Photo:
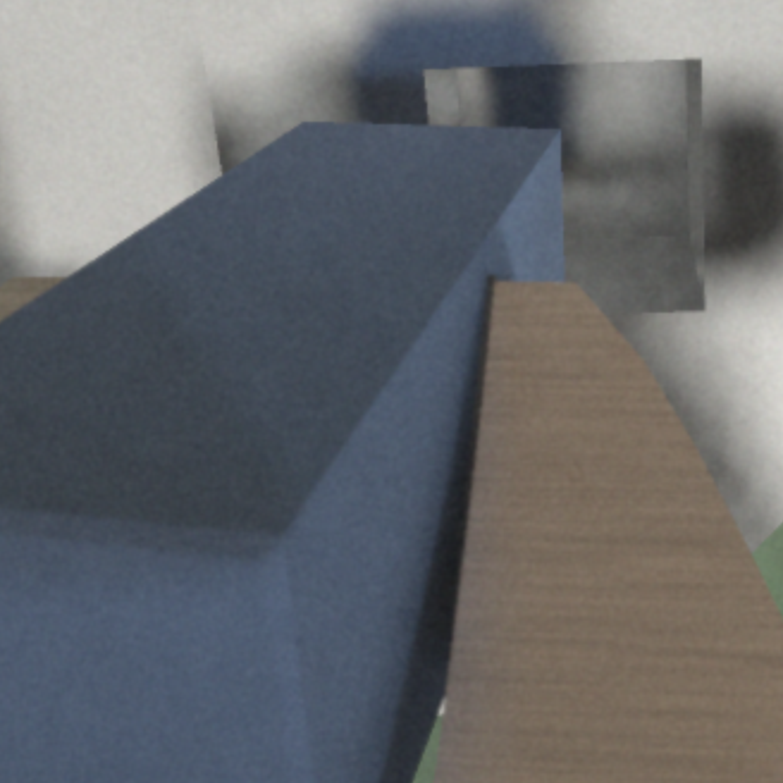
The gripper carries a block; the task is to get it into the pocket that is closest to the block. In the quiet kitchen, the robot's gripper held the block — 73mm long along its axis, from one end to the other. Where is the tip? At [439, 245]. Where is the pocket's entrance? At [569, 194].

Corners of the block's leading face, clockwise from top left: [314, 126], [554, 134], [561, 361], [336, 346]
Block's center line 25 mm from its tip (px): [363, 344]
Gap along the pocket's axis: 13.3 mm
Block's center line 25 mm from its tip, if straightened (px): [403, 345]
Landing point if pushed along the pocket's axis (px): [454, 206]
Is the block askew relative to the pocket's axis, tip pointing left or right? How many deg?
9 deg right
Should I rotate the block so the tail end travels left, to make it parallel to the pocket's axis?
No
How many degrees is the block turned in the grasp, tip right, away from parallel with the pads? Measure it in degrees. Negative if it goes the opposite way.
+6
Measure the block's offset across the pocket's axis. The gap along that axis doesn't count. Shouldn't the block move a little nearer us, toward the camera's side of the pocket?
Yes
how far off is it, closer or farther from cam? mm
farther, 5.2 mm
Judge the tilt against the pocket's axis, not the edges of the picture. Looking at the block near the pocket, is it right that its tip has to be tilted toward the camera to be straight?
No
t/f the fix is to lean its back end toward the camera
true
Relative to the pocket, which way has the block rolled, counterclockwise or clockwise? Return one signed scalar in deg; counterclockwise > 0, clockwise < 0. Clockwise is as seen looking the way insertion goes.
-1
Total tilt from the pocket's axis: 9 deg
